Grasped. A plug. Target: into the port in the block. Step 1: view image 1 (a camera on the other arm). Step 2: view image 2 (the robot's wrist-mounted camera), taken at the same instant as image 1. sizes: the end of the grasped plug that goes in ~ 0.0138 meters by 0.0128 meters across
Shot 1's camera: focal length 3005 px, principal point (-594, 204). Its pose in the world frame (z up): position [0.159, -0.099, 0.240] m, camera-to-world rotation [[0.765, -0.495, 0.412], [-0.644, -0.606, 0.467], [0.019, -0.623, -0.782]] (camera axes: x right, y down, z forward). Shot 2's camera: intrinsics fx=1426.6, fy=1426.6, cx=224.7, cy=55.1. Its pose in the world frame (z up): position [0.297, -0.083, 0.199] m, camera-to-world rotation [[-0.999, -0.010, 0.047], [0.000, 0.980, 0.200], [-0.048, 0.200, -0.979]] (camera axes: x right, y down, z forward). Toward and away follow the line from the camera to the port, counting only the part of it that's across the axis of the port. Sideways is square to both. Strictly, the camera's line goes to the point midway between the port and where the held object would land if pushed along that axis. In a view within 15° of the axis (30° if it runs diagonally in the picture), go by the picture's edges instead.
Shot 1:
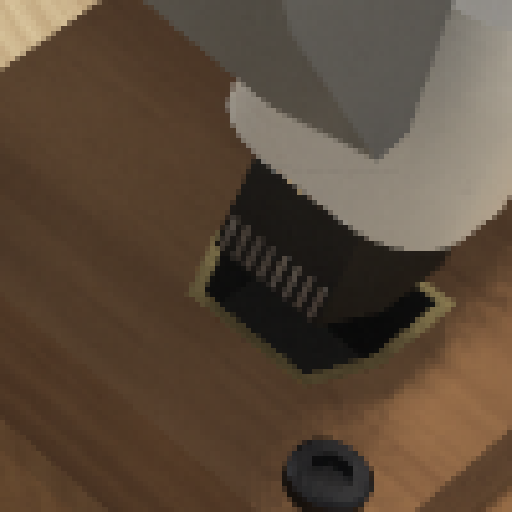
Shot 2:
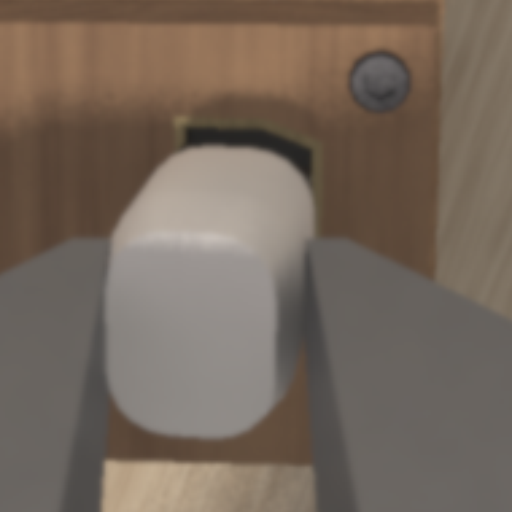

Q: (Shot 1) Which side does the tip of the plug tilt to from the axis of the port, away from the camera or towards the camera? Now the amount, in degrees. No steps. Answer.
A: towards, 6°
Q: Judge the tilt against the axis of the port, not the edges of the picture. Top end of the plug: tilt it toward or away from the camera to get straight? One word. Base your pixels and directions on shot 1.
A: toward
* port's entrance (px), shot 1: (309, 289)
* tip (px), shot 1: (316, 249)
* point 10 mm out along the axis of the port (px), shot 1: (343, 206)
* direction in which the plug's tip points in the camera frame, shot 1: [-0.10, 0.67, 0.74]
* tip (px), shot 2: (246, 213)
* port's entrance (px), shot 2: (248, 194)
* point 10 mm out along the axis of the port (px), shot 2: (244, 225)
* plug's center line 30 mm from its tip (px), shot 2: (193, 327)
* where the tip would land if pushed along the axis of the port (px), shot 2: (247, 200)
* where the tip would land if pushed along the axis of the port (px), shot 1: (302, 283)
